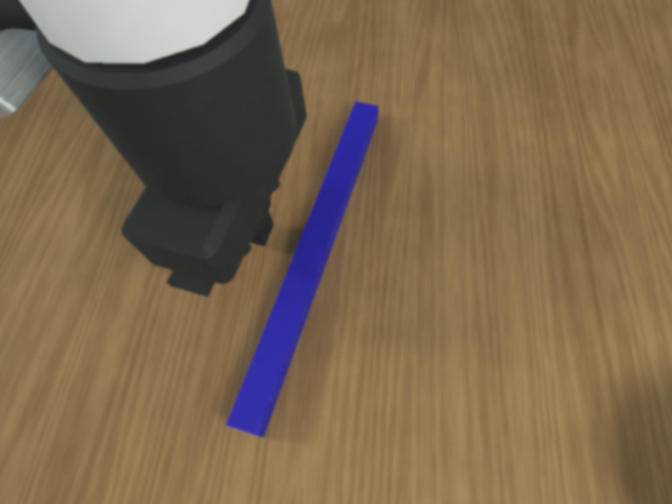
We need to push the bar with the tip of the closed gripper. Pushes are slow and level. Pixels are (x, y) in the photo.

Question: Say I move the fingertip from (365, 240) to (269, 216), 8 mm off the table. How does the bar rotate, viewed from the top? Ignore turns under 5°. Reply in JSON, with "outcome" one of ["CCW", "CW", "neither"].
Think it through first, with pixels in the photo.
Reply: In the photo, it goes mostly left.
The center of mass is at (316, 243).
The push's line passes above the center of mass.
Pushing left, above the center of mass, turns it counterclockwise.
Answer: {"outcome": "CCW"}
